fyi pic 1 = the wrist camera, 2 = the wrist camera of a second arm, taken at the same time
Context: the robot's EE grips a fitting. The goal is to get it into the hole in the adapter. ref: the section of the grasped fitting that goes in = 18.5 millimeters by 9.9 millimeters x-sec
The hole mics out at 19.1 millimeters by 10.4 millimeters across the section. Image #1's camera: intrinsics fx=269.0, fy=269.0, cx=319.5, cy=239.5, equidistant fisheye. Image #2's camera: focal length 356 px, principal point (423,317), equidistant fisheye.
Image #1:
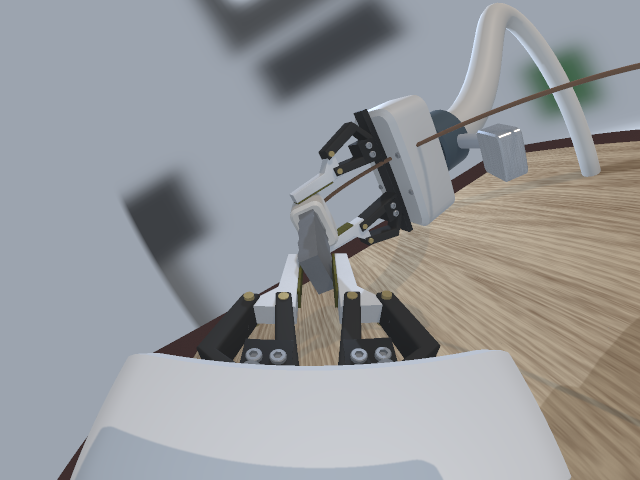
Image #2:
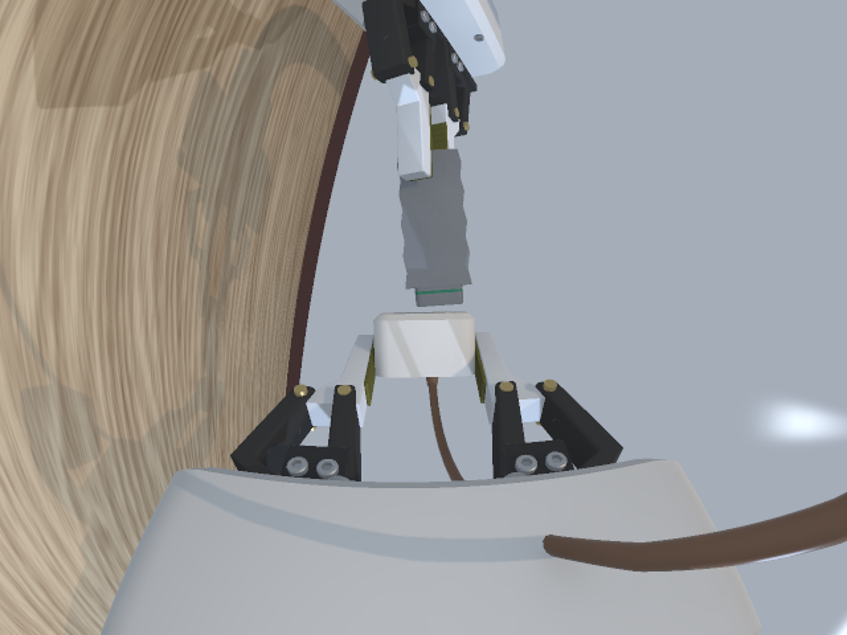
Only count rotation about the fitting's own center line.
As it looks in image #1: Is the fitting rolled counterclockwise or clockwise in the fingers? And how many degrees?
Counterclockwise, 24°
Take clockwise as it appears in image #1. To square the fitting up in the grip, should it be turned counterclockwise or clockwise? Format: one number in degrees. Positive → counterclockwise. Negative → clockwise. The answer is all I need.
-24
